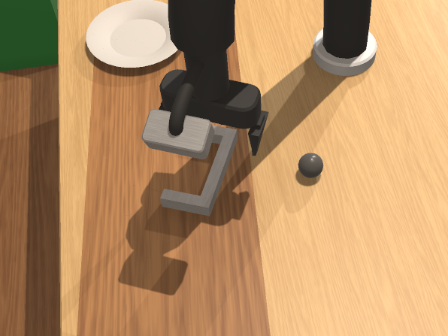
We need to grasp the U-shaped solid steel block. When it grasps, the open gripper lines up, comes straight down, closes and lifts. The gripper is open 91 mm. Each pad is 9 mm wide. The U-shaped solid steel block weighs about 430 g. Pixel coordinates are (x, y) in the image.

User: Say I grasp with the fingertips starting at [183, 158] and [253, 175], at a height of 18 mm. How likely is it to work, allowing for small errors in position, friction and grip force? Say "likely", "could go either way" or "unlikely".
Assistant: could go either way
